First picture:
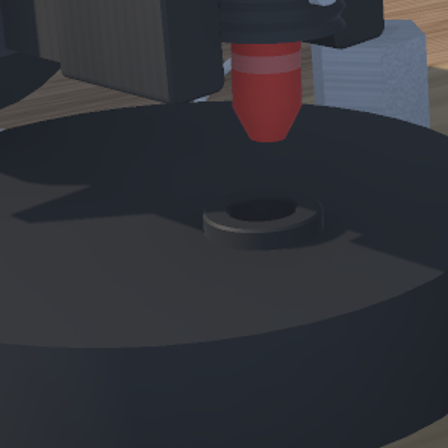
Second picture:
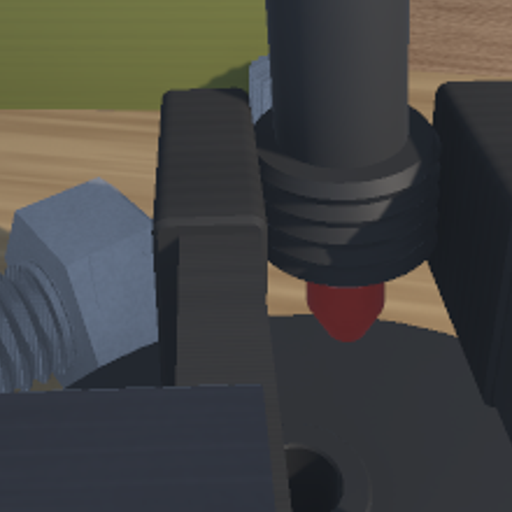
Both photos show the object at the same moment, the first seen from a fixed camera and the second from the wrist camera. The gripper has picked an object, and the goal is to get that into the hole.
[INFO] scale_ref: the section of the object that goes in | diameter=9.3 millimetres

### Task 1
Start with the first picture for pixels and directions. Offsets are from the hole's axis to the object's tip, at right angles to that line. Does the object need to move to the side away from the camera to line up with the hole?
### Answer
Yes
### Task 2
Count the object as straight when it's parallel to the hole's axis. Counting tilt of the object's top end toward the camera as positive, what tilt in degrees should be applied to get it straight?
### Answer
3°
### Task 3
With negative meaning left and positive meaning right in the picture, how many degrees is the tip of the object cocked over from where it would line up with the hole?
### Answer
-3°
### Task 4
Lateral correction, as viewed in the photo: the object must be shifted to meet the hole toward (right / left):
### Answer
Left
